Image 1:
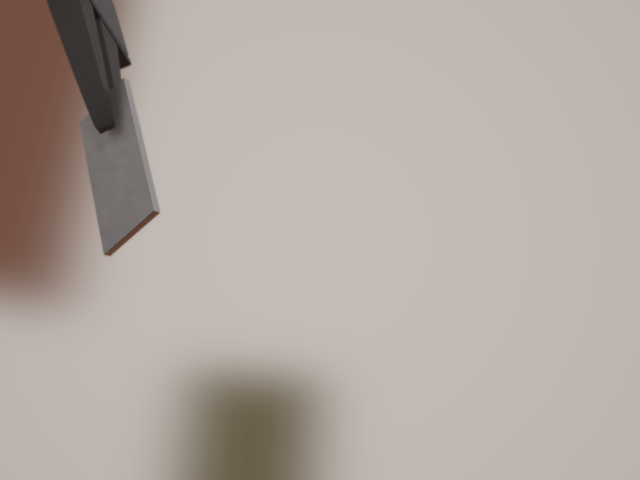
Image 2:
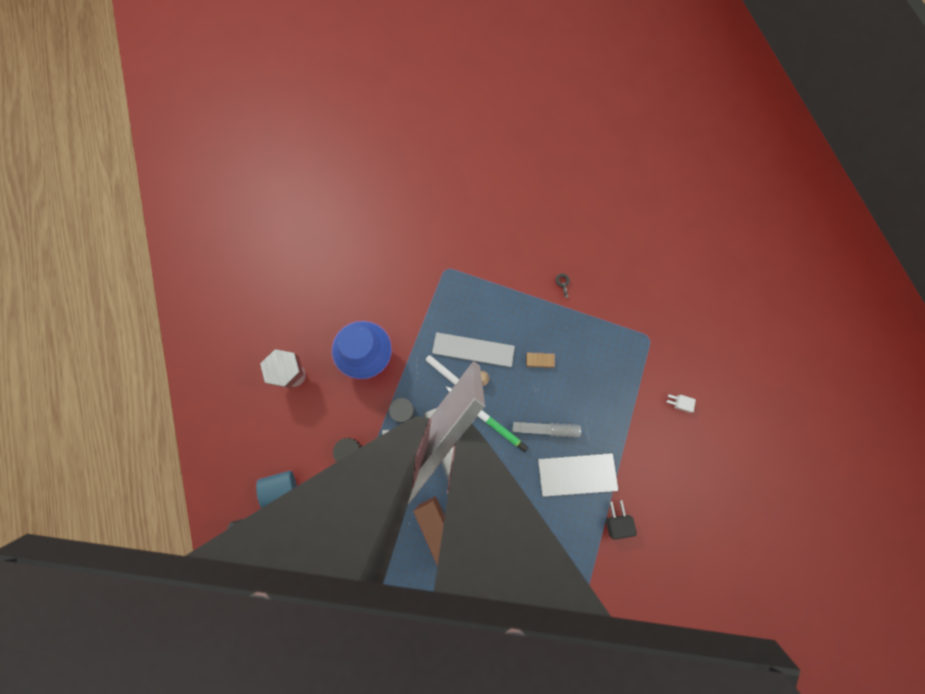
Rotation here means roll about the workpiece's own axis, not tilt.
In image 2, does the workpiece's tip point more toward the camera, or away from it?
away
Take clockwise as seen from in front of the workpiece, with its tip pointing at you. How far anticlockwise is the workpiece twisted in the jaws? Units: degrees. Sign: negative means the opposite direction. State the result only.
30
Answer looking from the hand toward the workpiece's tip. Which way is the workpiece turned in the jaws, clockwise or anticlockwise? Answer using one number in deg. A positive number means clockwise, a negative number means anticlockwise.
30
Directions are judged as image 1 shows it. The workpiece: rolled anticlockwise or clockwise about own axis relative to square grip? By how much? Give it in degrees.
anticlockwise, 30 degrees
